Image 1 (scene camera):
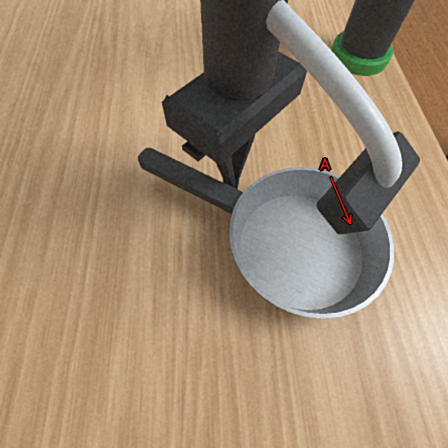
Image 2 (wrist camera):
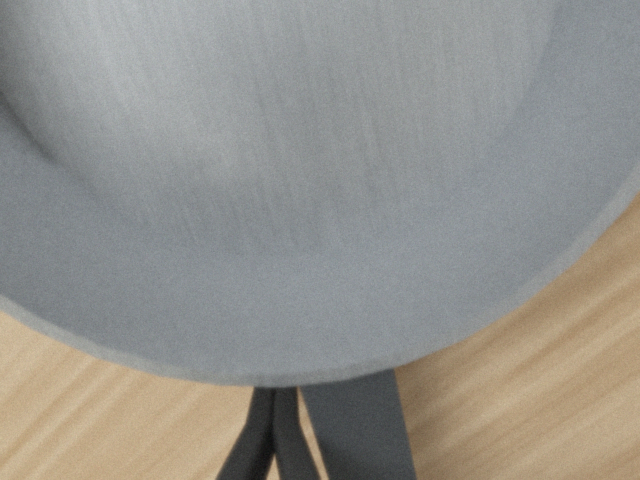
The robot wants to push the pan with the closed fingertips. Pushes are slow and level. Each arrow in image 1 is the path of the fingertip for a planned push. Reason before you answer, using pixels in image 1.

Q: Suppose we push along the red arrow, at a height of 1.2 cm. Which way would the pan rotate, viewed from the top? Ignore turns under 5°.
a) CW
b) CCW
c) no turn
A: Center of mass: (295, 240)
Path: (330, 177) to (350, 223)
Looking along the push, its line passes 6.5 cm left of the center of mass.
Pushing on the left turns it clockwise.
Answer: a
